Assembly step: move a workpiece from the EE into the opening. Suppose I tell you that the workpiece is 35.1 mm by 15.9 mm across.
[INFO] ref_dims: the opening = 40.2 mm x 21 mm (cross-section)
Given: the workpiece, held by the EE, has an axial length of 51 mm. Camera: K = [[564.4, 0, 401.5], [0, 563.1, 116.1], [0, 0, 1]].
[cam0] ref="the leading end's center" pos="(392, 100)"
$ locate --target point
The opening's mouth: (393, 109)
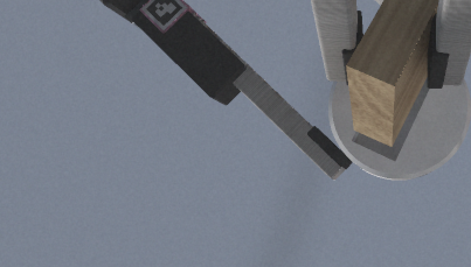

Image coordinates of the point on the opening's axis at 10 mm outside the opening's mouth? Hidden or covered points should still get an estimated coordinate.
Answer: (393, 106)

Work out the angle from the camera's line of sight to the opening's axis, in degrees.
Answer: 9

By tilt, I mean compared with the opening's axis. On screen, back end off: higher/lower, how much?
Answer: Higher, 15°

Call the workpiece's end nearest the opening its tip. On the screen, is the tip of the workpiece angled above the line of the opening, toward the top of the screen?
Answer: No

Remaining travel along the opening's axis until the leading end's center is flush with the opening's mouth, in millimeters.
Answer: Can't tell exactly when looking along the axis: probably 13 to 39 mm. A side view would settle it.

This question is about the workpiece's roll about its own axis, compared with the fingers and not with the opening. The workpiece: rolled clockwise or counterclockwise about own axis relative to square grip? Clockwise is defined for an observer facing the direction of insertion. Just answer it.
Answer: clockwise

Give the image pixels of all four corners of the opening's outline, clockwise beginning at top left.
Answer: (391, 59), (434, 79), (395, 161), (351, 140)

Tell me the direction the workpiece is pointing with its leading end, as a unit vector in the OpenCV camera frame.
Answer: [-0.03, 0.40, 0.92]

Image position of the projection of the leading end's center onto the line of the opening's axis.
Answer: (393, 99)

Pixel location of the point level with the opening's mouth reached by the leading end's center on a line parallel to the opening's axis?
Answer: (392, 111)

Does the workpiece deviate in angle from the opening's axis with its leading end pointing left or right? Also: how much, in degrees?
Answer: 1° left

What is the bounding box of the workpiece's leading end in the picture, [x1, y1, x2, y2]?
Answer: [353, 57, 429, 147]

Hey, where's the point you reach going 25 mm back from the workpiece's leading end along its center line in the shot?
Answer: (393, 70)
